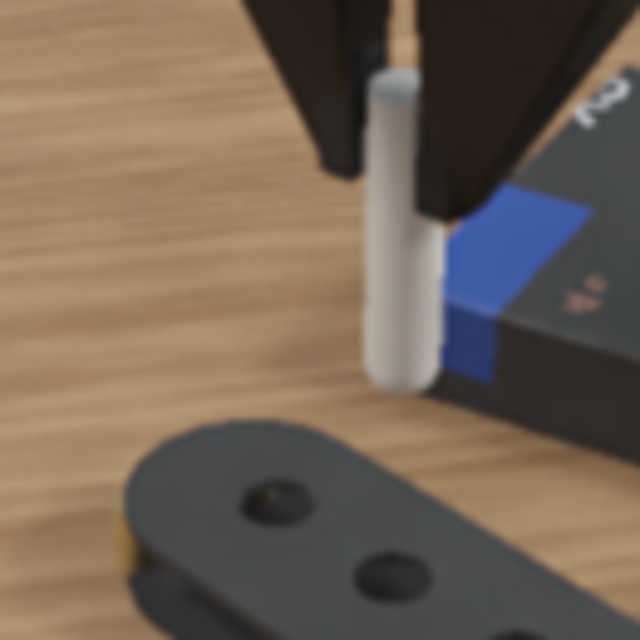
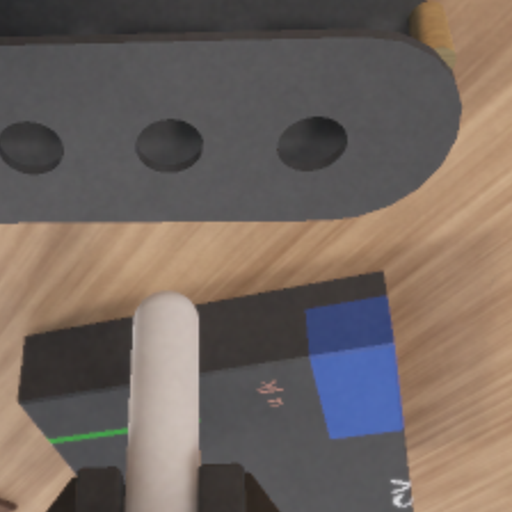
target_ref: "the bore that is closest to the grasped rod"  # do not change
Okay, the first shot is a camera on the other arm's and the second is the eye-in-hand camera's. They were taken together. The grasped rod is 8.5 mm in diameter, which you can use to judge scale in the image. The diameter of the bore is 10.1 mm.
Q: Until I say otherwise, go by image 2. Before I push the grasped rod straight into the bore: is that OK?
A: Yes. It's lined up and straight, so slide it straight in.
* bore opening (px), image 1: [392, 577]
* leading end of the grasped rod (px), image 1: [401, 388]
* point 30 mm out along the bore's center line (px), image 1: [397, 376]
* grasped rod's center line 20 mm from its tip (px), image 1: [404, 241]
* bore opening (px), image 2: [169, 146]
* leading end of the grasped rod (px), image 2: [166, 298]
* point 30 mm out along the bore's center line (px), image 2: [167, 306]
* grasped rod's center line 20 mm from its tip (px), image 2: [163, 427]
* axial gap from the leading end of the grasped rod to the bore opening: 28.2 mm
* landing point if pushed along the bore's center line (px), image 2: [168, 149]
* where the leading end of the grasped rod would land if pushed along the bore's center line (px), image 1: [396, 576]
